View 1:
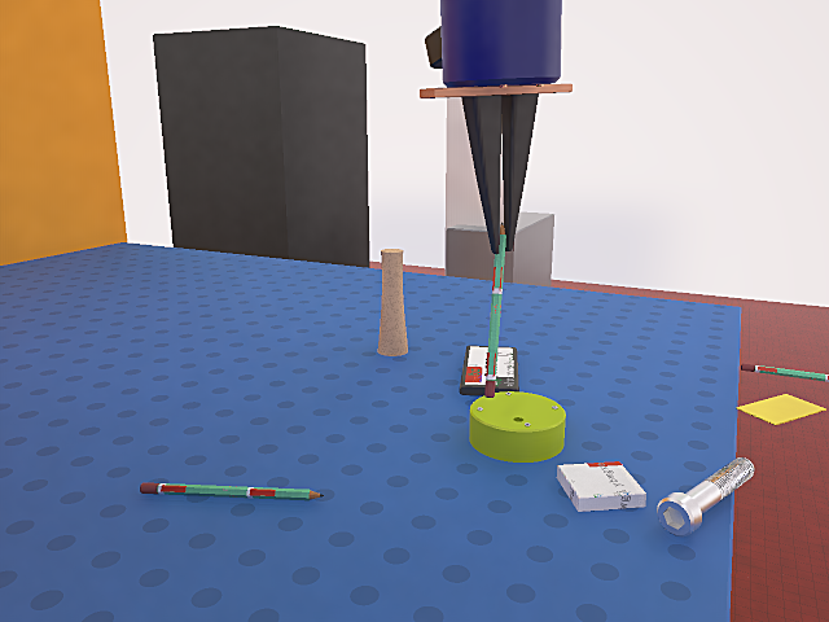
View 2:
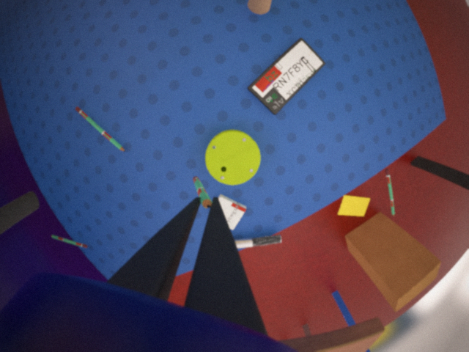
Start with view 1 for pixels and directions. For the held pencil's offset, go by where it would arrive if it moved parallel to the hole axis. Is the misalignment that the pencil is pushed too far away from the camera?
No
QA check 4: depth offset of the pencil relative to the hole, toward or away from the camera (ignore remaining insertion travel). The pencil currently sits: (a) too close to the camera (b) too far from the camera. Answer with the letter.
a
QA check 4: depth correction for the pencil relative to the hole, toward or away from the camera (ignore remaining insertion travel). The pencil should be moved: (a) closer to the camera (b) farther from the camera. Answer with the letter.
b
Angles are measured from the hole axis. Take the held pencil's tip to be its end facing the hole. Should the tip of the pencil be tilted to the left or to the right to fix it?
The tip should be tilted to the right.
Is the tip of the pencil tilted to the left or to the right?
The tip is tilted to the left.
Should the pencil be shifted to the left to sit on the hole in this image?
No
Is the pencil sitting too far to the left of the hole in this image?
Yes
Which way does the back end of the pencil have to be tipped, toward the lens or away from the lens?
Toward the lens
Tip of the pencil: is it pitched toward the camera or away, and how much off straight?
Toward, 16°
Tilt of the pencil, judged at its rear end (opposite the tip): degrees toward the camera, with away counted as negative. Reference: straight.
-16°
